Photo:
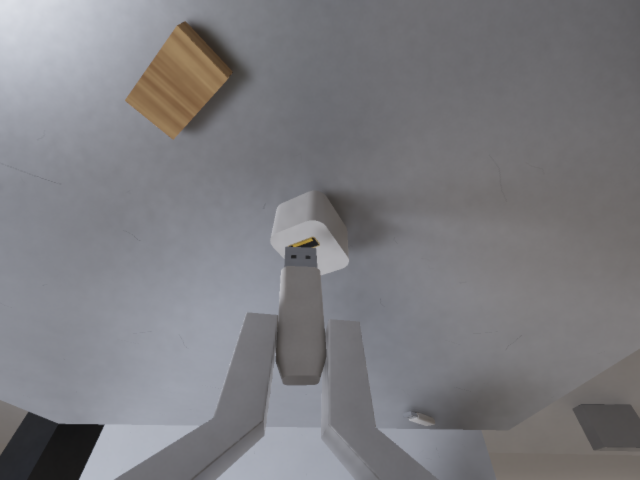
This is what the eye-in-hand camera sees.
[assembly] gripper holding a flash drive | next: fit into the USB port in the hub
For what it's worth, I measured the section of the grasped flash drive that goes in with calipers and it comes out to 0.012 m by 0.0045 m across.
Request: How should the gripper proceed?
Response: Swing the flash drive's rear end 4° left and 5° farther from the camera, pivoting on its leading end. Twist it 35° counterclockwise, as seen from its rear end. Shift the flash drive 1 mm right and 7 mm farther from the camera. Then slide it straight in.
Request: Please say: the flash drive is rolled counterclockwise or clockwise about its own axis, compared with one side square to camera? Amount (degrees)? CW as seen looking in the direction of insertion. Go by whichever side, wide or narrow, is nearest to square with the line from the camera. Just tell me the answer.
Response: clockwise, 4°
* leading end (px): [300, 251]
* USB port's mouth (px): [303, 245]
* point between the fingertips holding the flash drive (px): [301, 329]
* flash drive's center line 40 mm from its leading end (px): [301, 345]
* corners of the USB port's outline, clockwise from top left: [287, 246], [313, 237], [319, 244], [294, 253]
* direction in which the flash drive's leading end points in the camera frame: [-0.06, -0.66, 0.75]
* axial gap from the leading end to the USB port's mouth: 10 mm
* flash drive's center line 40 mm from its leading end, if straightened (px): [290, 350]
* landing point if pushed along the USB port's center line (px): [302, 233]
